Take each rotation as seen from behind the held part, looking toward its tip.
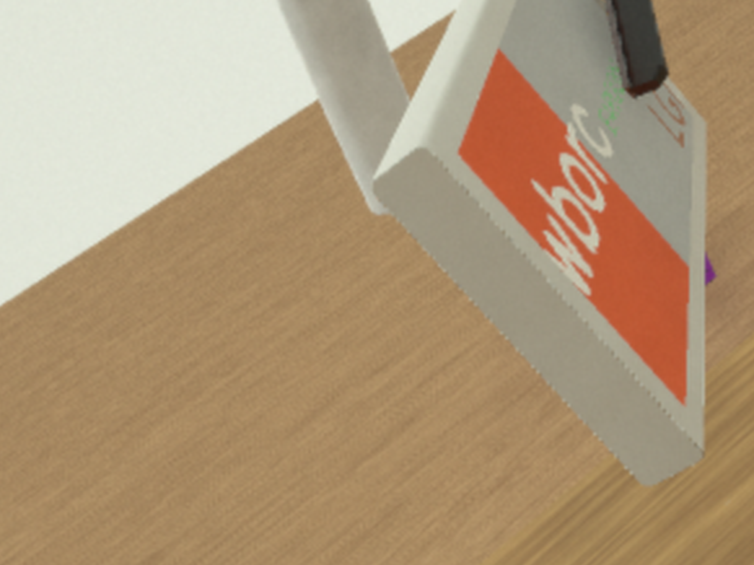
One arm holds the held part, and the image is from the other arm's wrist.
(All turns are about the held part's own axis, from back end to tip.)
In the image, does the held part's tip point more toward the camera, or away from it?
toward
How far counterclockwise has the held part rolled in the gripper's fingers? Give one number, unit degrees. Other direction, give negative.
-16
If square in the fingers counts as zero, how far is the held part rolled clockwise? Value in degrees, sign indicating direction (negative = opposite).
16
